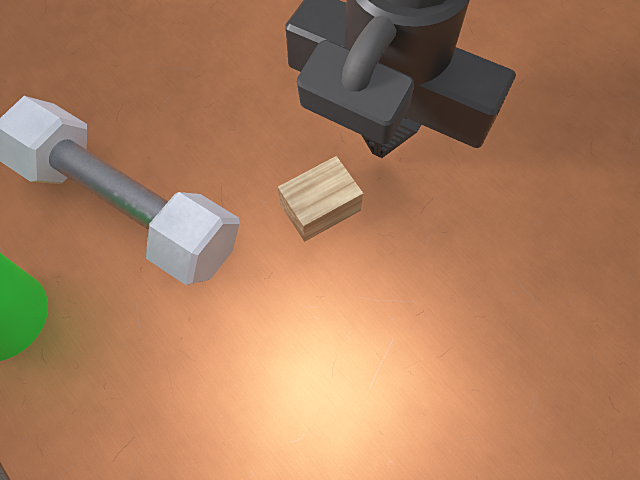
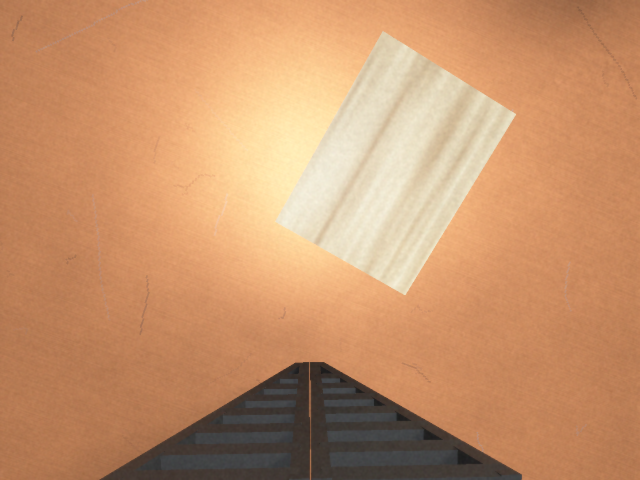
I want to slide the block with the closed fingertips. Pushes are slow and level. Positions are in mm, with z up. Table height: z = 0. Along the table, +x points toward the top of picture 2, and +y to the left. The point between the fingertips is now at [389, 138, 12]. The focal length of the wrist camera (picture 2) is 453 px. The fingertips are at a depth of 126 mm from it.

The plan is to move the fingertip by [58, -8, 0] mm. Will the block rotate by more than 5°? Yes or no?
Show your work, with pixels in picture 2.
The push goes from [309, 381] to [340, 168].
In picture 2, it goes mostly up.
The center of mass is at [384, 169].
The push's line passes left of the center of mass.
Pushing up, left of the center of mass, turns it clockwise.
Answer: Yes
